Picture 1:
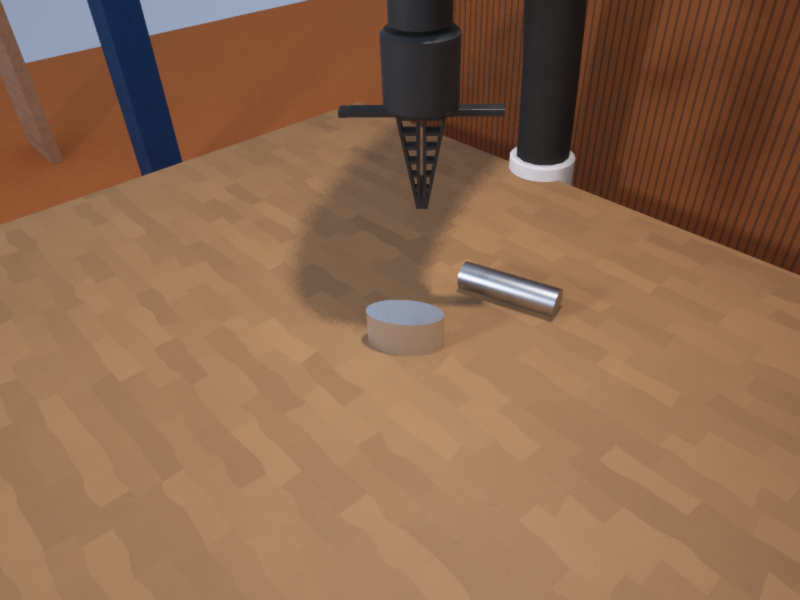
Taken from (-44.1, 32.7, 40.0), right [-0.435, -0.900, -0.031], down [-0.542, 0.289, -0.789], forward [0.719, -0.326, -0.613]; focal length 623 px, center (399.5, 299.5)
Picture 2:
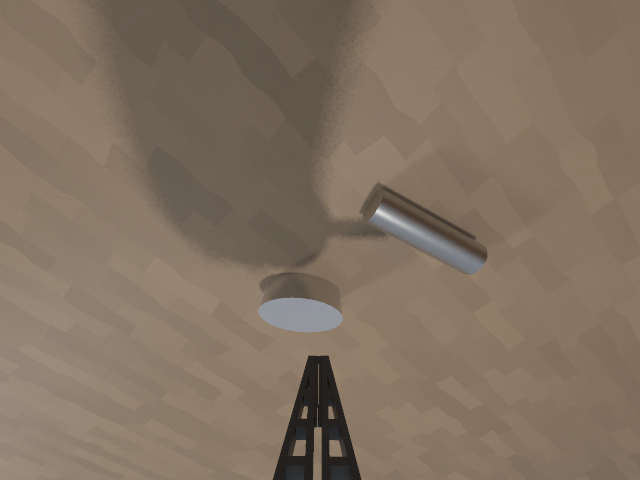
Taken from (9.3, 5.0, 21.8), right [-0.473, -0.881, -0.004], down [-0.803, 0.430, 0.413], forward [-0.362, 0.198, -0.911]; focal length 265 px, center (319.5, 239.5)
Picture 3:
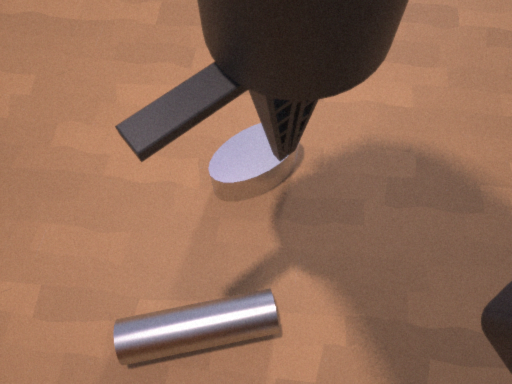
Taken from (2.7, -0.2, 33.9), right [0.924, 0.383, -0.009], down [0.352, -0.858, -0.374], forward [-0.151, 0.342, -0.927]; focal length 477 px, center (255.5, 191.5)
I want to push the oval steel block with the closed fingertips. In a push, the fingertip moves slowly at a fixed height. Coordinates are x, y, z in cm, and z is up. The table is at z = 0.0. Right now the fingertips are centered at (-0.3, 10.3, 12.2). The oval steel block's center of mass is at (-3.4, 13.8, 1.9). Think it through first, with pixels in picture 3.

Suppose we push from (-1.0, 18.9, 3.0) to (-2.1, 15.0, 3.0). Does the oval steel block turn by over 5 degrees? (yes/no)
Center of mass: (255, 161)
Path: (311, 109) to (278, 148)
Looking along the push, its line passes 1.0 cm left of the center of mass.
Pushing on the left turns it clockwise.
Answer: yes
